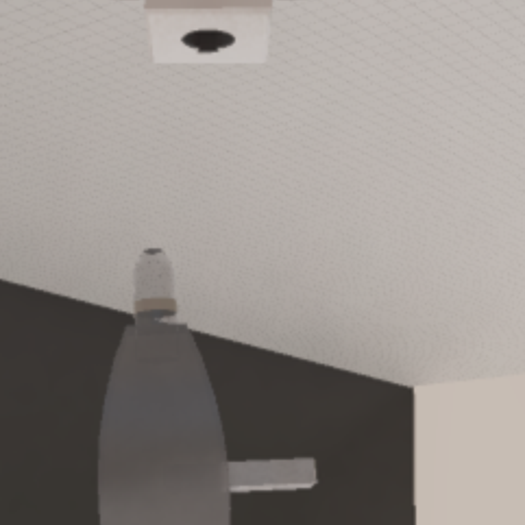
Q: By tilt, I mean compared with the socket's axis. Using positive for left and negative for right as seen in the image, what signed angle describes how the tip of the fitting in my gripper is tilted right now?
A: 3°

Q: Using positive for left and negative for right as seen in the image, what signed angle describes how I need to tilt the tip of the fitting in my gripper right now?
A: -3°

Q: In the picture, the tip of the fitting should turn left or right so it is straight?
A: right

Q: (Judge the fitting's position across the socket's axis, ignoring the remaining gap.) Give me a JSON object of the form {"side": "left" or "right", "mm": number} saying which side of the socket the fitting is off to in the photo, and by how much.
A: {"side": "left", "mm": 5.4}

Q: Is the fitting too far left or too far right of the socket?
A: left

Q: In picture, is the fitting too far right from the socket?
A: No

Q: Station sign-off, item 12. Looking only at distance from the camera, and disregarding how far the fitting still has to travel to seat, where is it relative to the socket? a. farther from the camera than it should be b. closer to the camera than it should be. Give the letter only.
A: a
